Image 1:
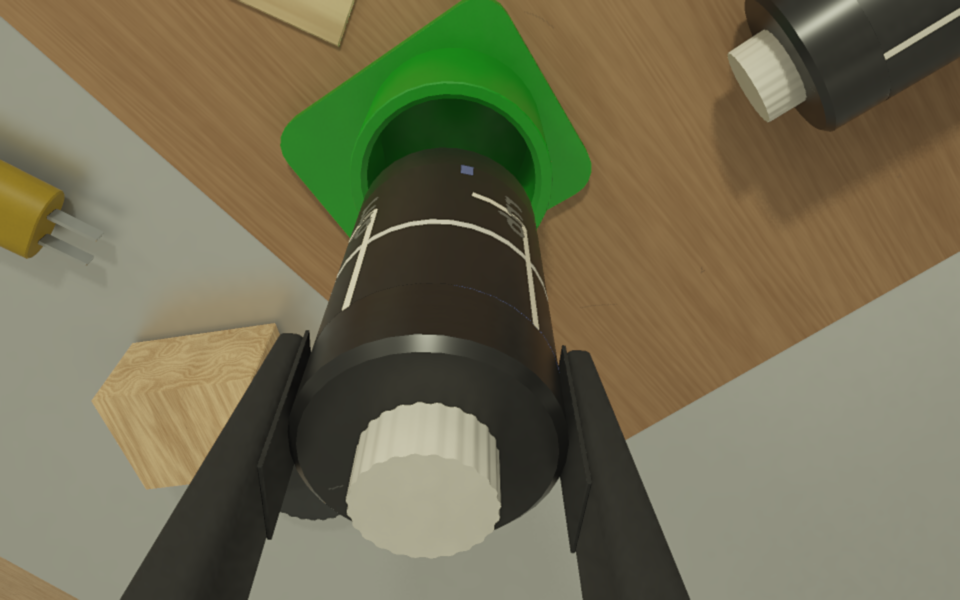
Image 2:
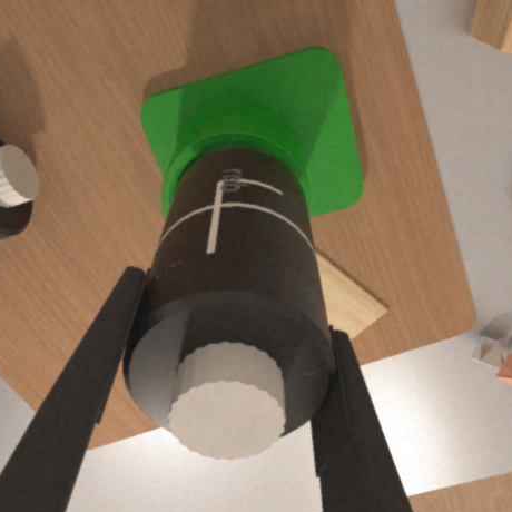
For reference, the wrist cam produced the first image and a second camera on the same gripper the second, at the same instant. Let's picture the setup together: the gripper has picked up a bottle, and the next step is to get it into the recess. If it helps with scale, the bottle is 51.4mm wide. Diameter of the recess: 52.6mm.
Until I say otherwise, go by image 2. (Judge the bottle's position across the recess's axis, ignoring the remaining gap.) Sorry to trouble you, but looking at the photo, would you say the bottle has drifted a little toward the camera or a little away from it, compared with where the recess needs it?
toward
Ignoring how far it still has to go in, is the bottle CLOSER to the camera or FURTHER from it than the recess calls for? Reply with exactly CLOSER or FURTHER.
CLOSER
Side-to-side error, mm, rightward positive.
1.9 mm
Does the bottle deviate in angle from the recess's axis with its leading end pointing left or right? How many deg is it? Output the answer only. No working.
0 degrees
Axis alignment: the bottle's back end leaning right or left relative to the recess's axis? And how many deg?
0 degrees
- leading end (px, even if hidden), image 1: (447, 229)
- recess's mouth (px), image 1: (451, 184)
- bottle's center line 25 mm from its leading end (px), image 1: (444, 272)
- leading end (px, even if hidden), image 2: (240, 210)
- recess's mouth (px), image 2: (235, 205)
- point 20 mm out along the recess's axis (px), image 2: (233, 227)
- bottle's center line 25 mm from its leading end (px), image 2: (238, 243)
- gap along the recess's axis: 17.5 mm
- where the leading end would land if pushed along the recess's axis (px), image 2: (241, 191)
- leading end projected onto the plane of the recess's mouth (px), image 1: (449, 204)
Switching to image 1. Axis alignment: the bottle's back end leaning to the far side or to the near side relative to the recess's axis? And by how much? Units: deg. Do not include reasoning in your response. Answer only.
0 degrees
